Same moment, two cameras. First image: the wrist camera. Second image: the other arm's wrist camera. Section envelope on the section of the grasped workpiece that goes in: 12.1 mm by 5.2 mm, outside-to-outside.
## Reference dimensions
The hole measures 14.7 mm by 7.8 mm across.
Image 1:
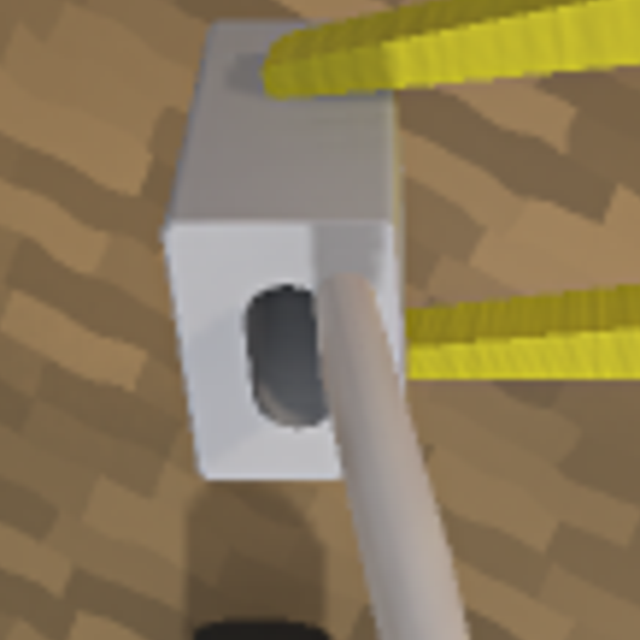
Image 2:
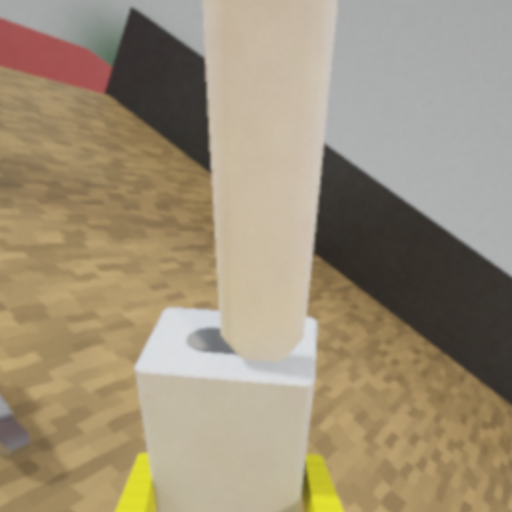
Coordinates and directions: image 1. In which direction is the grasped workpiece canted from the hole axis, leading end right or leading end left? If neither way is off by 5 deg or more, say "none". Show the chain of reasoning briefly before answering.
Leading end at [341, 313]
30 mm back along its center line: [393, 515]
If it were straight, that would be at [331, 519]
The difference has a component of 60.6 px right
At about 13.6 px/mm, that's 60.6 / 13.6 = 4.5 mm
Its rear end leans asin(4.5 / 30) = 9° that way, so its leading end points left
Answer: Left
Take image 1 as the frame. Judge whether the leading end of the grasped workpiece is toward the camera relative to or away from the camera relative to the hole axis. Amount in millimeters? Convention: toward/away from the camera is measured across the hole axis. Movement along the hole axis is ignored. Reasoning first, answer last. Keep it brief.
Image 1: leading end at [341, 313], hole at [292, 359]
Image 2: leading end at [261, 353], hole at [231, 341]
Let g be the gap along the axis, d the offset away from image 1's camera, and s the offset to the right in image 1
s ≈ 4.1 mm
In image 1 it looks -4.5 mm out along the axis: 0.52 g + 0.85 d - 0.02 s = -4.5
In image 2 it looks -1.9 mm out along the axis: 0.85 g + 0.15 d - 0.5 s = -1.9
Solving: g = 1.2 mm, d = -5.9 mm
Answer: Toward, 5.9 mm
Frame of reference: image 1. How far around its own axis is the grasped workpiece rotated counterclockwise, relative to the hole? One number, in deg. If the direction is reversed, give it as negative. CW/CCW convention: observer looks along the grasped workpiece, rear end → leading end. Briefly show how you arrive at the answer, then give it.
Across its leading end, its midline runs from [324, 314] to [359, 311]
Matched to the hole, that would run from [324, 314] to [359, 311]
So it's rolled about 0°
Answer: 0
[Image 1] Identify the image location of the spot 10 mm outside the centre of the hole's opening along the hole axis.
[286, 421]
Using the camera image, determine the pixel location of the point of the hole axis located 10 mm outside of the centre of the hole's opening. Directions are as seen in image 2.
[231, 282]
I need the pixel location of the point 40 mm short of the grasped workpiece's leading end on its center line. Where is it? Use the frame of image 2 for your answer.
[268, 25]
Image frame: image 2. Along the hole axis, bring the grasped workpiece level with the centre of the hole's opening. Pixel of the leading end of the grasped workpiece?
[261, 360]
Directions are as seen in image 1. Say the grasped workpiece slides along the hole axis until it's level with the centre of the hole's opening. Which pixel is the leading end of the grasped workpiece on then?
[342, 306]
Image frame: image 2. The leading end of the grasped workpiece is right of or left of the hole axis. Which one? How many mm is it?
Right, 4.6 mm
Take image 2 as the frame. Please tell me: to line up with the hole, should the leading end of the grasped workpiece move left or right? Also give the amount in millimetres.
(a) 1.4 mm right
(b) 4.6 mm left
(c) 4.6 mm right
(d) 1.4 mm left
b
